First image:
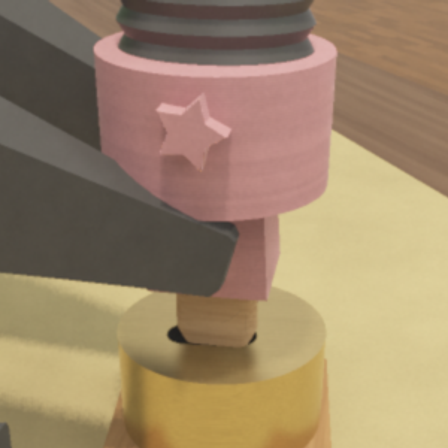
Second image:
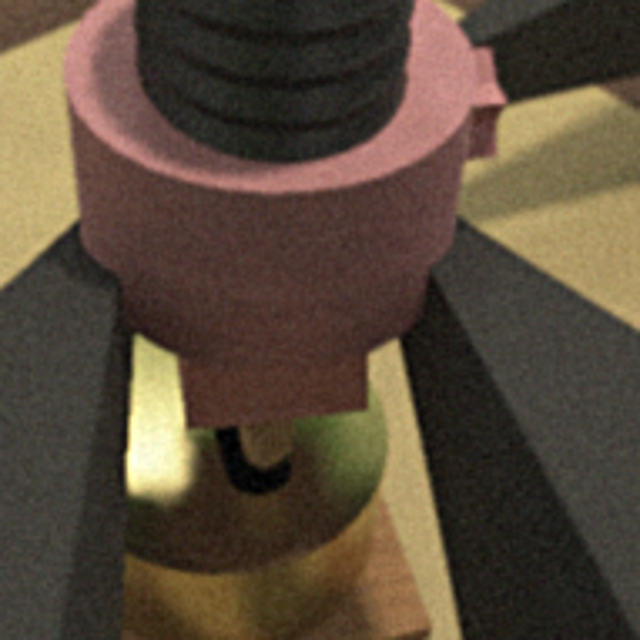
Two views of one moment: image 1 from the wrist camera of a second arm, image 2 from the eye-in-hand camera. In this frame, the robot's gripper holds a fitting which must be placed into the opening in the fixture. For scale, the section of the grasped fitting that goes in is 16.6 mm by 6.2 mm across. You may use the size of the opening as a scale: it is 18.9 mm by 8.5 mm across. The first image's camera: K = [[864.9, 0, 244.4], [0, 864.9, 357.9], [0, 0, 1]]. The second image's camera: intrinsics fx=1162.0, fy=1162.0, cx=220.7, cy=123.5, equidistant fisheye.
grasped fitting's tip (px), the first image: (217, 339)
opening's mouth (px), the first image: (212, 334)
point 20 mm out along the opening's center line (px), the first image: (211, 246)
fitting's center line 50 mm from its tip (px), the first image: (215, 94)
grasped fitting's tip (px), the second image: (260, 426)
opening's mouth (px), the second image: (248, 437)
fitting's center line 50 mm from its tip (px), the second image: (268, 120)
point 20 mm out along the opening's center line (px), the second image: (250, 334)
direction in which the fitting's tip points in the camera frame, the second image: [0.01, 0.80, 0.60]
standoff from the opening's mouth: 0.2 mm
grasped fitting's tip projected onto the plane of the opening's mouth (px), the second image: (260, 427)
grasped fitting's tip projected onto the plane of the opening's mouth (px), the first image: (217, 339)
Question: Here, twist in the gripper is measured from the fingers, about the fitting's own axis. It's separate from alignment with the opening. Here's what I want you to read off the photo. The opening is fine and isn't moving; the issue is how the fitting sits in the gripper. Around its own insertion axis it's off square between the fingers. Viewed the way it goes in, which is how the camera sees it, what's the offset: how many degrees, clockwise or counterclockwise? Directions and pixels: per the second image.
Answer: 5 degrees counterclockwise
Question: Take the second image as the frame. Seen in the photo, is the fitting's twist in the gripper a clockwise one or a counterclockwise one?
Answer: It's a counterclockwise twist.
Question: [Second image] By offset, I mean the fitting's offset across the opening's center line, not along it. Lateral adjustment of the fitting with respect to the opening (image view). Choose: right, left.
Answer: Left
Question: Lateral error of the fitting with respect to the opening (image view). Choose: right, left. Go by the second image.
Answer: Right
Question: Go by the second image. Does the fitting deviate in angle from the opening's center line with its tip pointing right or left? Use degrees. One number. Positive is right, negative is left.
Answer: 0
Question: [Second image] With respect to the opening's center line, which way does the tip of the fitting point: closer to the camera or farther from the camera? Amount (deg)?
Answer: 0°
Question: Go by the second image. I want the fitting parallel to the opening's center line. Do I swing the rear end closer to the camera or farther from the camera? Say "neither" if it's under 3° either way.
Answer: neither
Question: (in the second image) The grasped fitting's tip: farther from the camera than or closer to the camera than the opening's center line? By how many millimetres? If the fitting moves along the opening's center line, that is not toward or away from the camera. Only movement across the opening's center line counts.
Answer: farther, 1.7 mm
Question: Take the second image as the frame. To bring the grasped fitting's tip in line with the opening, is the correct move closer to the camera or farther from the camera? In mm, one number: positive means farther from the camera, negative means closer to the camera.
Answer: -1.7
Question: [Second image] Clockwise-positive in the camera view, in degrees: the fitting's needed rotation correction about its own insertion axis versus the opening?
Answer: -6°
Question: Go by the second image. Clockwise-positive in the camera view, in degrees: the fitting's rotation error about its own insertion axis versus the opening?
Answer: 6°
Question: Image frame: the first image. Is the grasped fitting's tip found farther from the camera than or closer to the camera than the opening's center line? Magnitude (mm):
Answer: closer, 2.0 mm
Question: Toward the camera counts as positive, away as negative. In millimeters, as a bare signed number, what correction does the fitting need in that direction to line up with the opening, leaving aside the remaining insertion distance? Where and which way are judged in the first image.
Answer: -2.0
